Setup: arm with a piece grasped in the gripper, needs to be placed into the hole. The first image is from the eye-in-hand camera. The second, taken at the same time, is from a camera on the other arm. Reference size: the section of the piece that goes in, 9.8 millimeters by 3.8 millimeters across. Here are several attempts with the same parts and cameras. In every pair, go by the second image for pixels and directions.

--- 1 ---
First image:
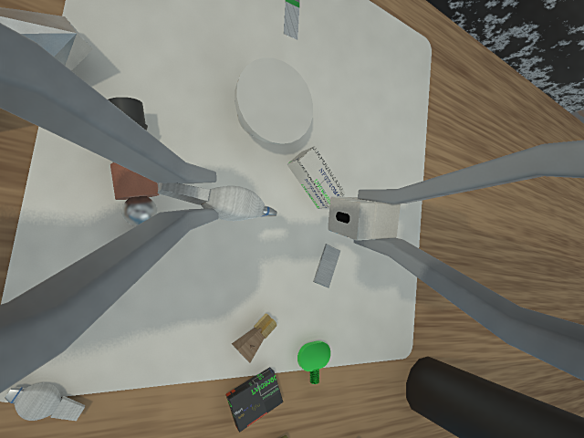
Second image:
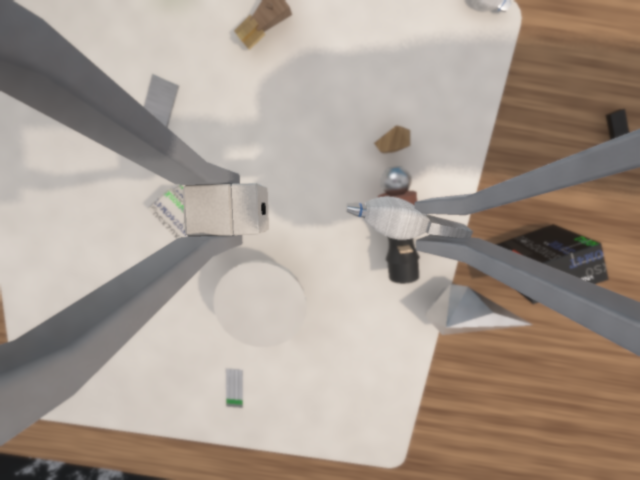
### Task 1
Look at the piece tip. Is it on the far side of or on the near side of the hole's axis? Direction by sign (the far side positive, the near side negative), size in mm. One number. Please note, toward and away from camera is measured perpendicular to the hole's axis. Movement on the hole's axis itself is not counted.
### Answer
+10
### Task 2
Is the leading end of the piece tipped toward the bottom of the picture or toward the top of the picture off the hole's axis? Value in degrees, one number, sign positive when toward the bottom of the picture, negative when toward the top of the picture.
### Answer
-13
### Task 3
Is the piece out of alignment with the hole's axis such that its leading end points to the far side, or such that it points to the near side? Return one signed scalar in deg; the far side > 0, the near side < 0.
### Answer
0
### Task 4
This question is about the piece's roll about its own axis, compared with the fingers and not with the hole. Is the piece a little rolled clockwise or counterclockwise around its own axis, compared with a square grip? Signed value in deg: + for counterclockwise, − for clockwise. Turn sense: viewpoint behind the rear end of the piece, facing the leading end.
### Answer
+8
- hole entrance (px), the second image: [263, 208]
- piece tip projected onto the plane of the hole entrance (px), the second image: [267, 209]

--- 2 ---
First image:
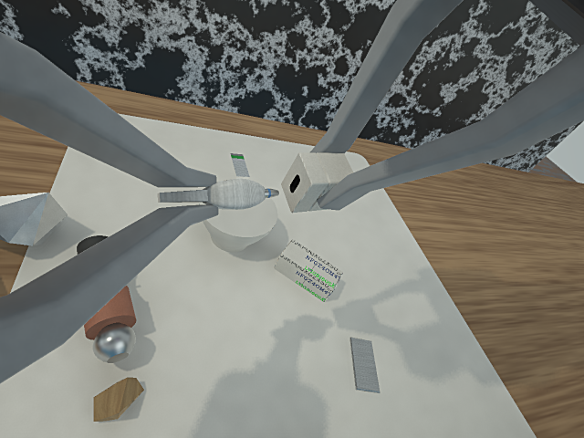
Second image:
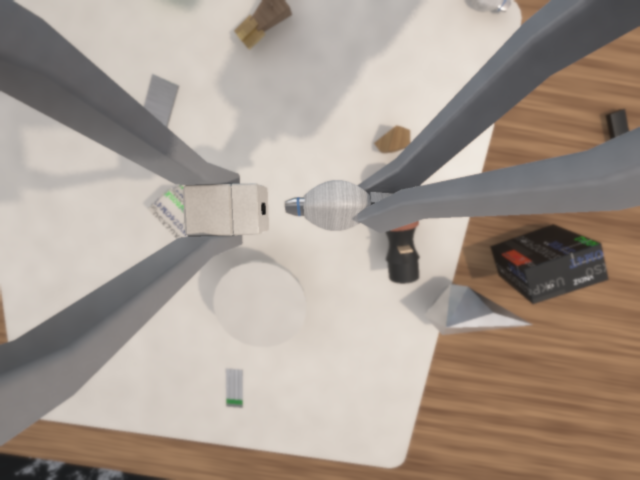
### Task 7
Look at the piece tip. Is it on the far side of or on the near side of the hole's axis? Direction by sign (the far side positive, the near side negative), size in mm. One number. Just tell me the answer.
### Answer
+6
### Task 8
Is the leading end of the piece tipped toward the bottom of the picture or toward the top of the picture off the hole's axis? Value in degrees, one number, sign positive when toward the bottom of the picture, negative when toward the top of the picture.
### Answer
-1
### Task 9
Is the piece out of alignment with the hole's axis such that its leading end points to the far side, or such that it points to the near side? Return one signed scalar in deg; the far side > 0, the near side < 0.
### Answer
0
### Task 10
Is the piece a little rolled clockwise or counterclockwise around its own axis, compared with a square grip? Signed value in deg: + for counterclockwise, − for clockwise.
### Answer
+1
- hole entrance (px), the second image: [263, 208]
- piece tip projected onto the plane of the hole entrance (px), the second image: [266, 207]

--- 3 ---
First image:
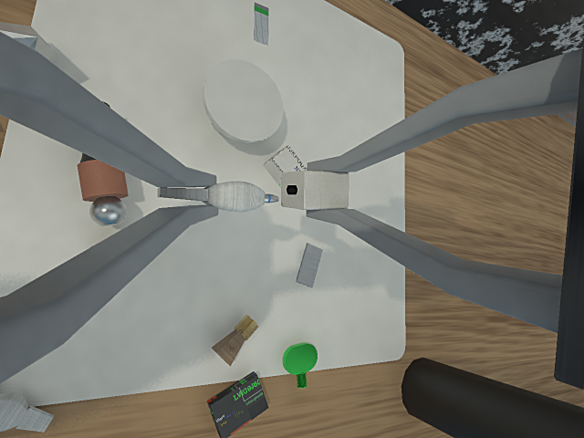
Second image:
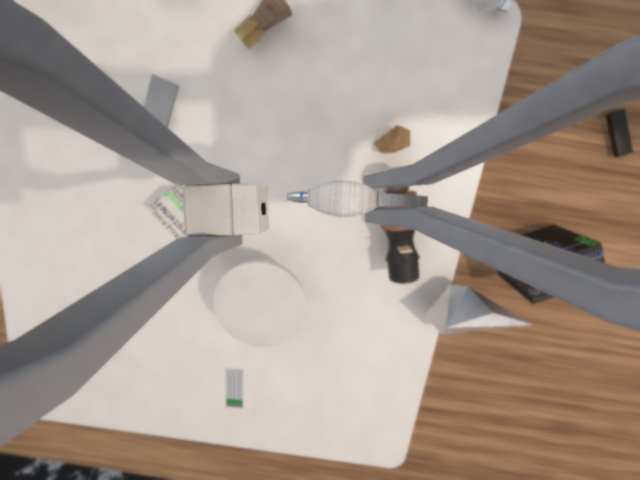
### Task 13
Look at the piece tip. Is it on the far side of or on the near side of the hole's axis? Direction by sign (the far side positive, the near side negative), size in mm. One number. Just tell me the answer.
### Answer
-2
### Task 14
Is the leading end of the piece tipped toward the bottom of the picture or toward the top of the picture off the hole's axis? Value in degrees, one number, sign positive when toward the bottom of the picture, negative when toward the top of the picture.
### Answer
-3
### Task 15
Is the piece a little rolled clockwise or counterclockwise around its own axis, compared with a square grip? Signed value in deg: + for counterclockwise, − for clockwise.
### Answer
0
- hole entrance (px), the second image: [263, 208]
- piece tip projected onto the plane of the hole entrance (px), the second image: [262, 197]
